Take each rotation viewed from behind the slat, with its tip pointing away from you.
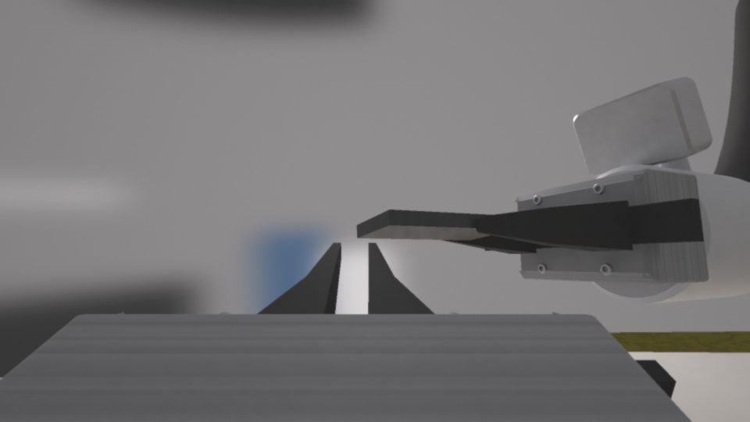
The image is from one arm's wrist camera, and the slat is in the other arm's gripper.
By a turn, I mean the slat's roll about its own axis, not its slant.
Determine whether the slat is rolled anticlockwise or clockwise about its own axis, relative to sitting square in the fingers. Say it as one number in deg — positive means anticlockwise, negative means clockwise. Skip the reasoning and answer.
-5
